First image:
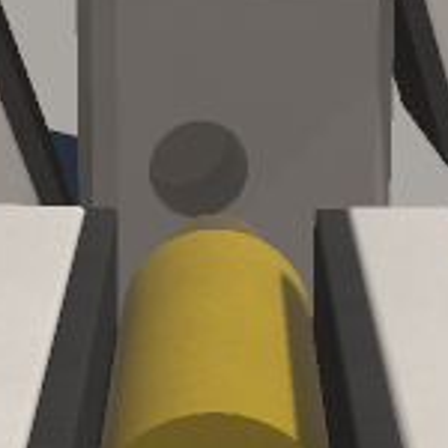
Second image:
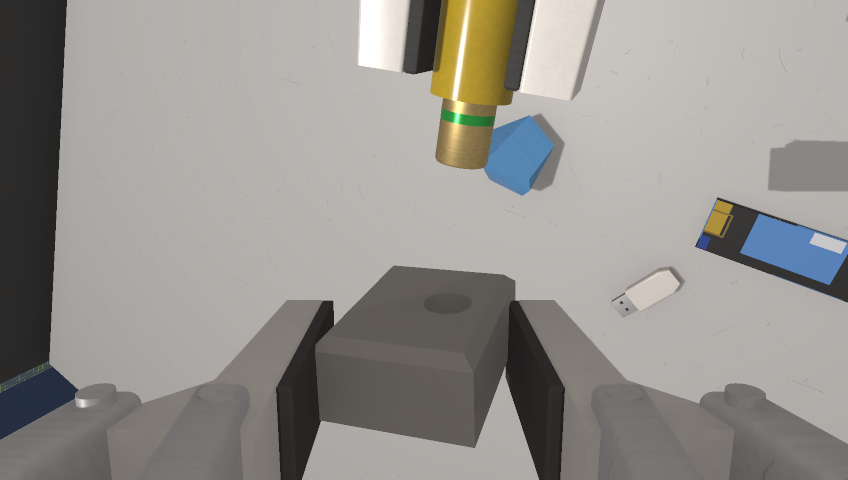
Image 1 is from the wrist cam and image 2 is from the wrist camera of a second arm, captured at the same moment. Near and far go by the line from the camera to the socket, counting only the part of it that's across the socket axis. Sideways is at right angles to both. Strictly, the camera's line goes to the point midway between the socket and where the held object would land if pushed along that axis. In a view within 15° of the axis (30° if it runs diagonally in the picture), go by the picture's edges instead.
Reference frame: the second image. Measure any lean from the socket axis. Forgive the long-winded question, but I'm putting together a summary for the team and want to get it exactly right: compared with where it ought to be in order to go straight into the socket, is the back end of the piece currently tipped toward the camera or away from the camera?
Toward
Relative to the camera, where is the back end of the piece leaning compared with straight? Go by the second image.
Toward the camera
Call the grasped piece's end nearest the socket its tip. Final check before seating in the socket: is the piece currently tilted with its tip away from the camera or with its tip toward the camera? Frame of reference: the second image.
It is tilted with its tip 2.5° away from the camera.
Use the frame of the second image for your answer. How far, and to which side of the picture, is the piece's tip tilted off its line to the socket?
9.8° to the left
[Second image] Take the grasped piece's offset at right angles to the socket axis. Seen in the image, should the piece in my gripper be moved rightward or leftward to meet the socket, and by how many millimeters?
Leftward, 3.1 mm
